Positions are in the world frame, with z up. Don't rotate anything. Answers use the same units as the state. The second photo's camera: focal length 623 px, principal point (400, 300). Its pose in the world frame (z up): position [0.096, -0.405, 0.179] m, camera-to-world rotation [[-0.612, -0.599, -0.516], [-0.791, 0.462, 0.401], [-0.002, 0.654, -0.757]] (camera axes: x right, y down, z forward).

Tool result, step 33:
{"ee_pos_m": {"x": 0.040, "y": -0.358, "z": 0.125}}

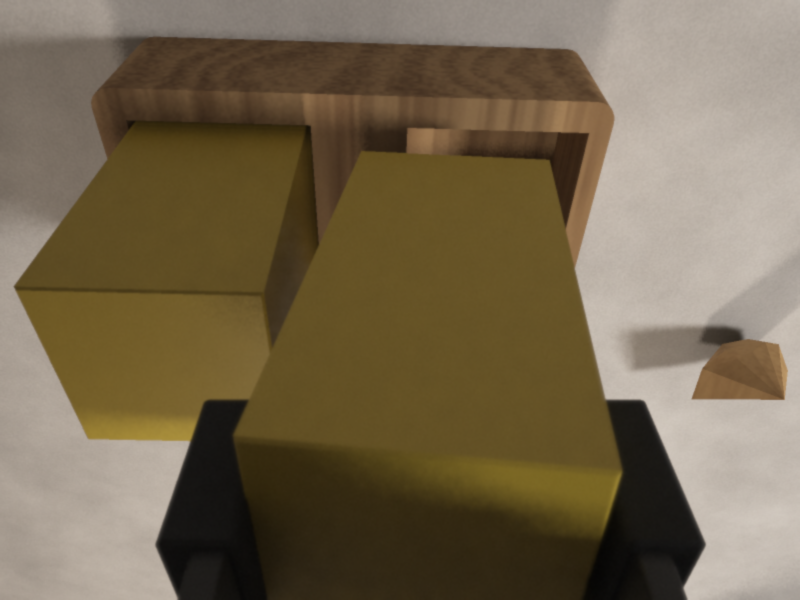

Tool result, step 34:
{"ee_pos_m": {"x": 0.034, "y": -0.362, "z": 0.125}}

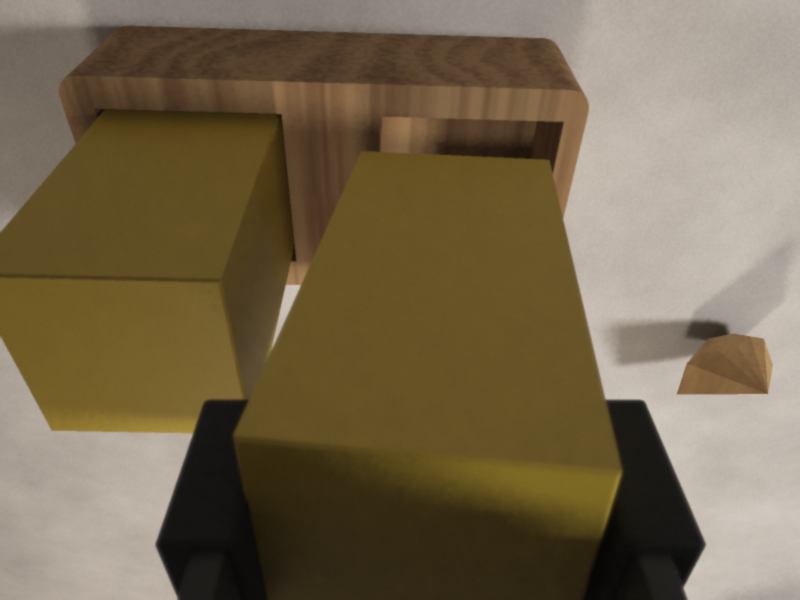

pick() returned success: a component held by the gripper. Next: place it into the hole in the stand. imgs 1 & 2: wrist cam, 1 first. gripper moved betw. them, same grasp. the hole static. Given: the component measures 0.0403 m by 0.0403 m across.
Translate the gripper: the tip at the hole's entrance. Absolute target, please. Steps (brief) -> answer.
Now at {"x": 0.034, "y": -0.362, "z": 0.125}
Move by {"x": -0.003, "y": -0.004, "z": -0.017}
x: 0.034 - 0.003 = 0.031
y: -0.362 - 0.004 = -0.366
z: 0.125 - 0.017 = 0.108
Answer: {"x": 0.031, "y": -0.366, "z": 0.108}

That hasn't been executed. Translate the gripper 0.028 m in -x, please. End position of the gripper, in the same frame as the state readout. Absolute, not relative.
{"x": 0.006, "y": -0.362, "z": 0.125}
